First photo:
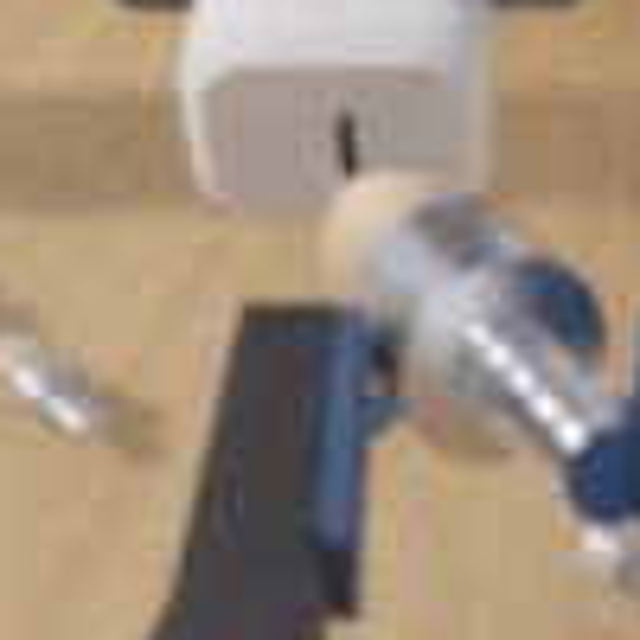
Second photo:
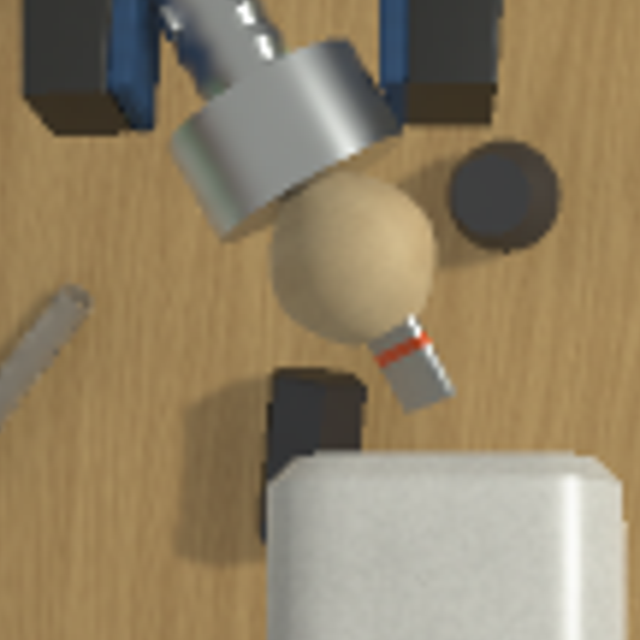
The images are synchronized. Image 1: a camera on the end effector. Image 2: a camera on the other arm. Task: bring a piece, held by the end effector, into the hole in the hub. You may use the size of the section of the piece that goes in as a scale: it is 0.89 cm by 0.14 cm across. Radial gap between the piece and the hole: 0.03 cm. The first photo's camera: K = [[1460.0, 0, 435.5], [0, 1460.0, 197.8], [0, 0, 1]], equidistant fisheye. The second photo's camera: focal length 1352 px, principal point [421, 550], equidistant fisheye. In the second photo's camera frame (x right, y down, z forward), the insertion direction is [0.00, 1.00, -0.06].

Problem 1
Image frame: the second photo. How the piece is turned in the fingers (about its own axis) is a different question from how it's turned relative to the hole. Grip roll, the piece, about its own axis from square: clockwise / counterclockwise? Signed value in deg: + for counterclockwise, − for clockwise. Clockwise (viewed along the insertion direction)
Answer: 30
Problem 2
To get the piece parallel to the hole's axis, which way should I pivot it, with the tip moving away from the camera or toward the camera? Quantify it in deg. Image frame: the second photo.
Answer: Toward, 15 degrees
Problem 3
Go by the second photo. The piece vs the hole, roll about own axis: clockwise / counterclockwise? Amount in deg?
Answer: Counterclockwise, 26 degrees
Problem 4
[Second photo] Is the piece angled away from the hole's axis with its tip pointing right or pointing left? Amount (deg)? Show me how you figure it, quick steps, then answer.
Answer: Tip at [431, 403]
30 mm back along its center line: [264, 107]
If it were straight, that would be at [430, 86]
The difference has a component of 161.6 px left
At about 11.13 px/mm, that's 161.6 / 11.13 = 14.5 mm
Its tail end leans asin(14.5 / 30) = 29° that way, so its tip points right
Answer: Right, 29 degrees
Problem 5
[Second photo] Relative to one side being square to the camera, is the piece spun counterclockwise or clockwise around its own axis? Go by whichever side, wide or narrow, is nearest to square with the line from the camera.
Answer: Counterclockwise
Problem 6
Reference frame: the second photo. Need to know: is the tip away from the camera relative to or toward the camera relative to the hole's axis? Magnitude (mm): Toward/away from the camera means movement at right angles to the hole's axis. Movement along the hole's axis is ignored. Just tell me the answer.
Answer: Toward, 0.1 mm
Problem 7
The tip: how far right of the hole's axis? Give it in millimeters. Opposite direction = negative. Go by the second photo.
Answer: 0.0
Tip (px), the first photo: [343, 188]
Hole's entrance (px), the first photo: [347, 147]
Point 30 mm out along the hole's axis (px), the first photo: [324, 395]
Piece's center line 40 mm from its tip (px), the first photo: [568, 429]
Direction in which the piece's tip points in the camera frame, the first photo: [-0.46, -0.45, 0.76]
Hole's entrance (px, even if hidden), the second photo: [431, 469]
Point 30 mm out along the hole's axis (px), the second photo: [430, 144]
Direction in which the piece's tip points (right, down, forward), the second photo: [0.49, 0.86, 0.17]
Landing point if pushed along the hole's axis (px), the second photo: [431, 469]
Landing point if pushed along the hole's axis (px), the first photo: [346, 146]
